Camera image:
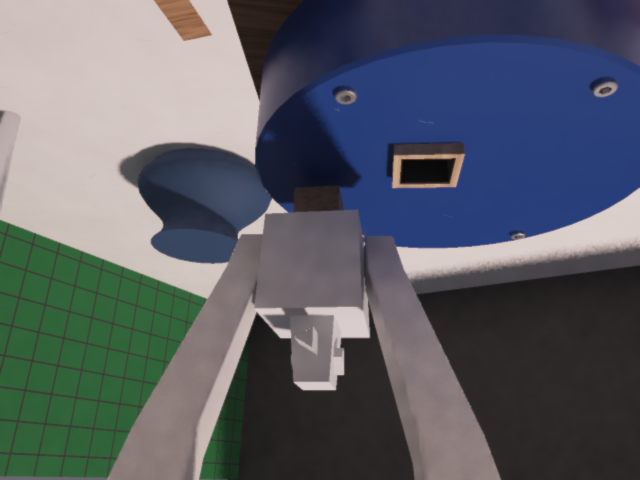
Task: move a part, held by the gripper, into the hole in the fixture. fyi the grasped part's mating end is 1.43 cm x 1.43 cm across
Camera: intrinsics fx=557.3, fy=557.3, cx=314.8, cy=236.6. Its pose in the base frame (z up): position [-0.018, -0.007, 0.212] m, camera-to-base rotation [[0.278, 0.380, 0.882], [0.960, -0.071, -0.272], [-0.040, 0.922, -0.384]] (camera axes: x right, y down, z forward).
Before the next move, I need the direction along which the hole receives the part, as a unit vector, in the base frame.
[0.00, 0.00, -1.00]

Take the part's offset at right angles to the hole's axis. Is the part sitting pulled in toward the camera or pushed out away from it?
Pushed out away from the camera, 14 mm.

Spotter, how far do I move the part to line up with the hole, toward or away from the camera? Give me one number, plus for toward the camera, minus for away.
+14 mm

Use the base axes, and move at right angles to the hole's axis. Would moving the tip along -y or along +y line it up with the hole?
+y

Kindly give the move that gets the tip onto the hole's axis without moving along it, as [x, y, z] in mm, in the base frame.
[-7.7, 35.2, 0.0]

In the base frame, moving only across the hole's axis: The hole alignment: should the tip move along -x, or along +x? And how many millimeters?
-x, 8 mm

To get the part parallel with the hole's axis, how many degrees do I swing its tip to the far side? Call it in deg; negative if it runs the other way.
0

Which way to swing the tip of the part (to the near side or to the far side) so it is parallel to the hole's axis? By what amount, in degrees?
0 deg
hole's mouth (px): (426, 172)
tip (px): (319, 196)
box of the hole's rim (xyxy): [400, 158, 454, 183]
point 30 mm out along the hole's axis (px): (430, 266)

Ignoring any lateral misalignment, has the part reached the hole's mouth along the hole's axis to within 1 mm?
yes
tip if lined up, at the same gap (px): (426, 174)
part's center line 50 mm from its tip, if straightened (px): (313, 348)
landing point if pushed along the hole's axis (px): (319, 194)
